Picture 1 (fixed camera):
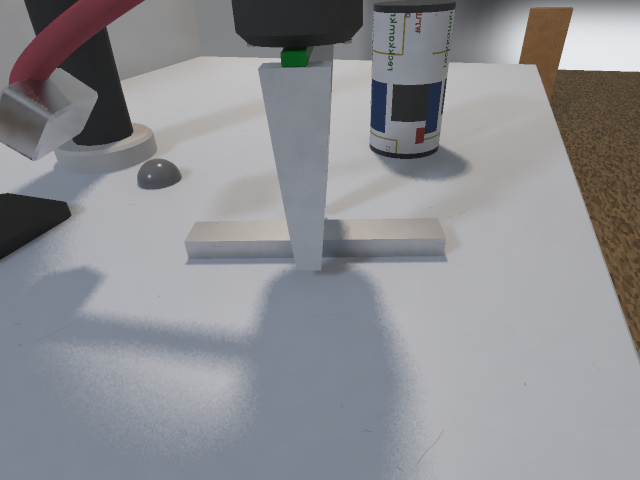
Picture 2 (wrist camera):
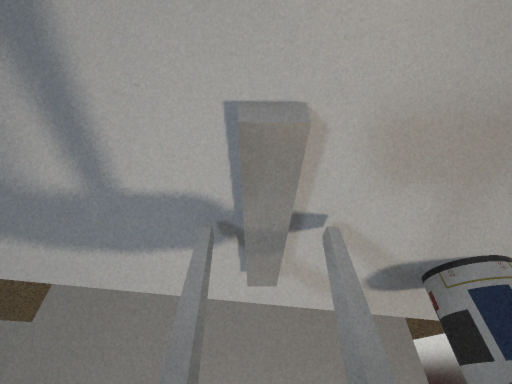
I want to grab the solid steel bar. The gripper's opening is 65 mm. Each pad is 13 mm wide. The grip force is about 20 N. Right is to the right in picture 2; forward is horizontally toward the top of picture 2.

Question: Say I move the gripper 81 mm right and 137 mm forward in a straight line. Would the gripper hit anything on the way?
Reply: Yes.
